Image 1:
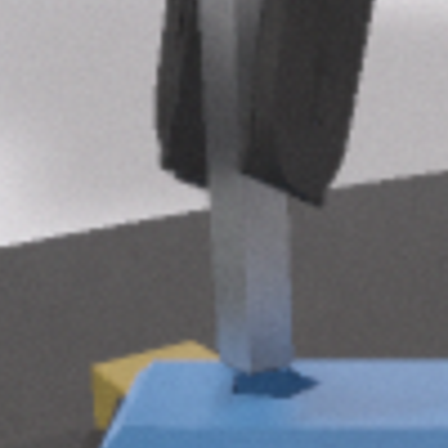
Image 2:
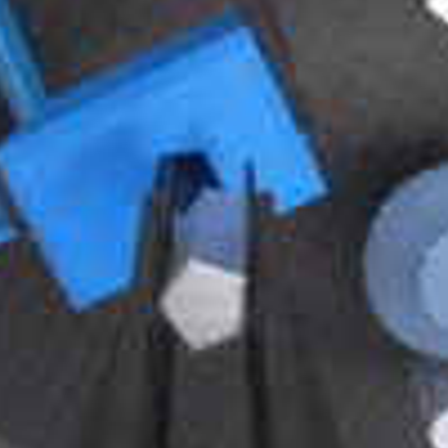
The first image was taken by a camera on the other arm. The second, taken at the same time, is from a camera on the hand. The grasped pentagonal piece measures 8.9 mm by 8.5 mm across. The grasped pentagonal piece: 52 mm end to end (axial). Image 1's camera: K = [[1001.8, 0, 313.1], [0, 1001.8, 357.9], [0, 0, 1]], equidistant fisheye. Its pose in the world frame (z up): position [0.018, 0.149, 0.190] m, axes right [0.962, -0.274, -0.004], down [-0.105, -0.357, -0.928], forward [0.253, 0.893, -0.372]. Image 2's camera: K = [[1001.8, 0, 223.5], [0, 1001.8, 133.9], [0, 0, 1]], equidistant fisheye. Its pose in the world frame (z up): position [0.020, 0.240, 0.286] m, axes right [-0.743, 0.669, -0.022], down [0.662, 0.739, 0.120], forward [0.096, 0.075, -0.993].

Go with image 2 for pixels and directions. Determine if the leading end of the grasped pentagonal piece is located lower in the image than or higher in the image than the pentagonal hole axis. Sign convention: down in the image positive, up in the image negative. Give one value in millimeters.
5

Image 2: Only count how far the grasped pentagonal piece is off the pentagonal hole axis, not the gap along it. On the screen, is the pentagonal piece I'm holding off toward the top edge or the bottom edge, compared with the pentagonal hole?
bottom

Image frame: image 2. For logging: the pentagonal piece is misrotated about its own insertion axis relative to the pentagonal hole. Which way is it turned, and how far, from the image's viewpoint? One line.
clockwise 26 degrees

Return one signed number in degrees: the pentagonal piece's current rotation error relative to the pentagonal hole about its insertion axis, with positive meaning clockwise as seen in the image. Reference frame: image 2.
26

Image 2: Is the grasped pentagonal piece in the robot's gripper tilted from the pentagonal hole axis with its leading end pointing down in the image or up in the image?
down

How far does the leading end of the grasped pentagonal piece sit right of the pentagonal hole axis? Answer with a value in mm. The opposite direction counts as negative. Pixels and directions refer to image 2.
5

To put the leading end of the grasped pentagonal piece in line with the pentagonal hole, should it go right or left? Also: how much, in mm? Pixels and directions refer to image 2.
5 mm left

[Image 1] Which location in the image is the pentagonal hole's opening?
(273, 382)

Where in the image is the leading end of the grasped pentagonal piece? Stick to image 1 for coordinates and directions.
(258, 361)

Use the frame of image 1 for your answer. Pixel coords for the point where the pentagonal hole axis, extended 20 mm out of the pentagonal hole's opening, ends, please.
(271, 210)

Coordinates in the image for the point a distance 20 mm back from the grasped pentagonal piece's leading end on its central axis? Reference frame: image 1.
(250, 200)

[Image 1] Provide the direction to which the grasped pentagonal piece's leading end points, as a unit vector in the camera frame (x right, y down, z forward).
[0.02, 0.92, 0.40]

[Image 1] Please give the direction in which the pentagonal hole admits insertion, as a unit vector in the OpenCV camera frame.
[0.00, 0.95, 0.31]

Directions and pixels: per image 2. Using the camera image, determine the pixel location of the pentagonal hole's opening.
(186, 183)

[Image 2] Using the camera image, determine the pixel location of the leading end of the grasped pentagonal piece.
(218, 216)

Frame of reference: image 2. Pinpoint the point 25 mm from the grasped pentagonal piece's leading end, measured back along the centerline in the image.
(213, 251)

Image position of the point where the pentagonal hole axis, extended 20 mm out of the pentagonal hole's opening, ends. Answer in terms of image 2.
(181, 221)

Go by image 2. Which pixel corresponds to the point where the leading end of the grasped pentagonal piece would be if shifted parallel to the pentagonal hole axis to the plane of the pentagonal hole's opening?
(218, 215)

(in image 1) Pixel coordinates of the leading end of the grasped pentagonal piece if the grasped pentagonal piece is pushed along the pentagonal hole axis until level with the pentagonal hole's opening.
(258, 365)

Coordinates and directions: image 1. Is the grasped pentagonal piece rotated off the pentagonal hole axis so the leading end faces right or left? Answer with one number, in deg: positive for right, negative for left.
2

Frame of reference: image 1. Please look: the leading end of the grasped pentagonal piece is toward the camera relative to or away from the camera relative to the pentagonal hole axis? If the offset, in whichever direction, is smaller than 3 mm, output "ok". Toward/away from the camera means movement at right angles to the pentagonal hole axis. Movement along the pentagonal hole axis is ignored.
away
